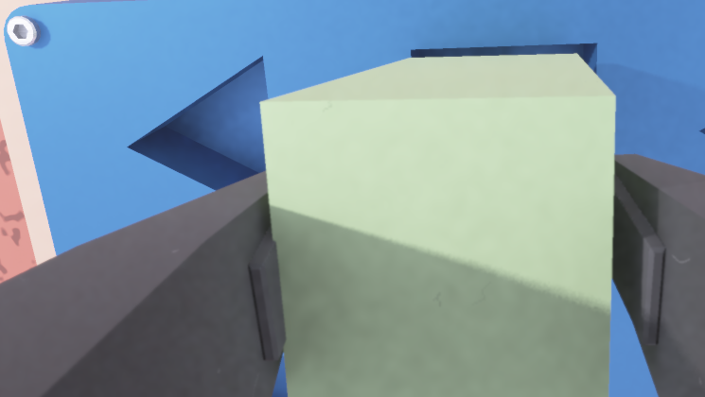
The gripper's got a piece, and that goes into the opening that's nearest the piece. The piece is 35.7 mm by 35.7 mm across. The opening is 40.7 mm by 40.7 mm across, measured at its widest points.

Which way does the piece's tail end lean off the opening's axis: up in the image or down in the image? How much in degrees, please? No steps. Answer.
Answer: up, 5 deg

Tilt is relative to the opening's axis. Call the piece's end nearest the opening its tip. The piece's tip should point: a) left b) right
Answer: a

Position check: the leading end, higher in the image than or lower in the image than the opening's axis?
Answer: higher

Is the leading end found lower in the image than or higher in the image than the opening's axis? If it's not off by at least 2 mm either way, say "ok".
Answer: ok
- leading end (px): [493, 138]
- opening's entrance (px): [504, 136]
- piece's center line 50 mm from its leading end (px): [469, 195]
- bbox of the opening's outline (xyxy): [410, 43, 597, 221]
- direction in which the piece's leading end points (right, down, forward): [0.13, -0.23, 0.96]
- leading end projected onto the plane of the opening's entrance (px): [492, 131]
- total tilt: 7 deg
